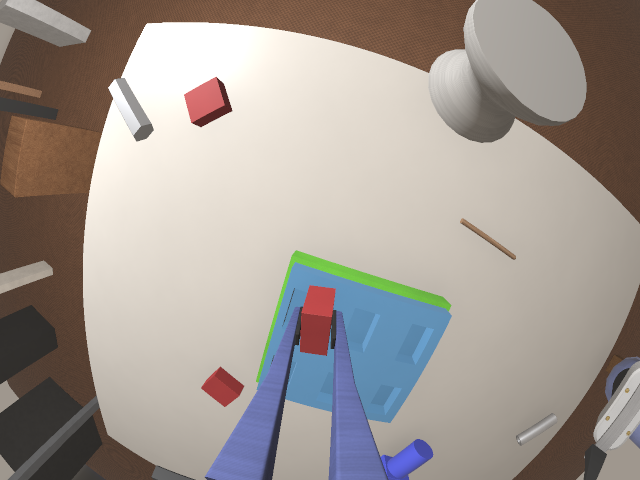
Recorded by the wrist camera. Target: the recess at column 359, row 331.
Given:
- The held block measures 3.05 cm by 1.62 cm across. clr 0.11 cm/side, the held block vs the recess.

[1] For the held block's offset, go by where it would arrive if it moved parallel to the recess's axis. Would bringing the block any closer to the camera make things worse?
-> Yes

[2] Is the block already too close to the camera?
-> Yes

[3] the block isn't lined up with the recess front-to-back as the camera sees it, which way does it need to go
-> back, away from the camera

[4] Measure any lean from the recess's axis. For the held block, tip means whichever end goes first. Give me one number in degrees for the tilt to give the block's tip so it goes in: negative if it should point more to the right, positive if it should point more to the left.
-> +3.7°

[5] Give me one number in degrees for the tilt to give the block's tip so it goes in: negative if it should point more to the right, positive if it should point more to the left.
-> +3.7°

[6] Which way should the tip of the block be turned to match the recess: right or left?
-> Left

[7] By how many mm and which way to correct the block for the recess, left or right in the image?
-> 25.6 mm right

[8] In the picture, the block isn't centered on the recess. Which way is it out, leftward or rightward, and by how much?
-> Leftward, 25.6 mm

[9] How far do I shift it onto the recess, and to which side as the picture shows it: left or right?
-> 25.6 mm to the right

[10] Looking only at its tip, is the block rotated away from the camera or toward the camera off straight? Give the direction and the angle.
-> Toward the camera, 12.8°

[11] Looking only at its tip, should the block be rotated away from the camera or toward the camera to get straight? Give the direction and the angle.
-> Away from the camera, 12.8°

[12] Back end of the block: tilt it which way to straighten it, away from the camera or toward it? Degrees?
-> Toward the camera, 12.8°

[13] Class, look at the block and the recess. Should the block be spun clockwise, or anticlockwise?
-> clockwise

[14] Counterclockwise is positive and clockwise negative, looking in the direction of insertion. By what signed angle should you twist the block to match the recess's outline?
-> -12.2°

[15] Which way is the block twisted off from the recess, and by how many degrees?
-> Counterclockwise, 12.2°
